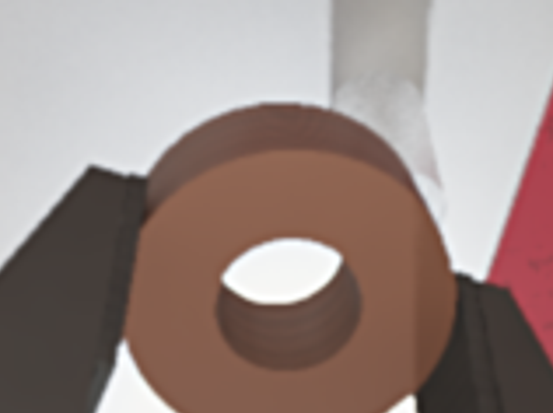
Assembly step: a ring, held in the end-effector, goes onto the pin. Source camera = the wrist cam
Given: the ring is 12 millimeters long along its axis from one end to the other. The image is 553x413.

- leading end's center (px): (277, 243)
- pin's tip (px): (393, 214)
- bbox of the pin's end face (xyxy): [338, 170, 447, 257]
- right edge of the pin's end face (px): (447, 209)
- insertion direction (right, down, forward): [-0.02, -0.58, 0.81]
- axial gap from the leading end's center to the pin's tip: 13 mm
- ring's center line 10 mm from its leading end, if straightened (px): (279, 315)
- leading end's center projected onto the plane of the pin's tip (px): (275, 163)
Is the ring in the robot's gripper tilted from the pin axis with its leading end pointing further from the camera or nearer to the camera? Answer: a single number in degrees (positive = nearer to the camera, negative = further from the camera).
-12
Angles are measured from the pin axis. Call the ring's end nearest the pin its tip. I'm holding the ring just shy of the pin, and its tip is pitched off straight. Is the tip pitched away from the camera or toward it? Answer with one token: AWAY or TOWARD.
AWAY
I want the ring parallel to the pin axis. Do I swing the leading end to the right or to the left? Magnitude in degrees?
5° right
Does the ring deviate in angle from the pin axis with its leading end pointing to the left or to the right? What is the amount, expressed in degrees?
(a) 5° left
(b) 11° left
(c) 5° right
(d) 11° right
a
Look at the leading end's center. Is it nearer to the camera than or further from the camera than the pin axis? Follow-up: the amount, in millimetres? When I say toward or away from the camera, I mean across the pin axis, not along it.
8 mm nearer
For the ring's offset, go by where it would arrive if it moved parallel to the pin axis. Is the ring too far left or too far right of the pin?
left
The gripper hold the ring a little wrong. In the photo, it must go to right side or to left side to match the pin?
Right side
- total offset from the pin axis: 14 mm
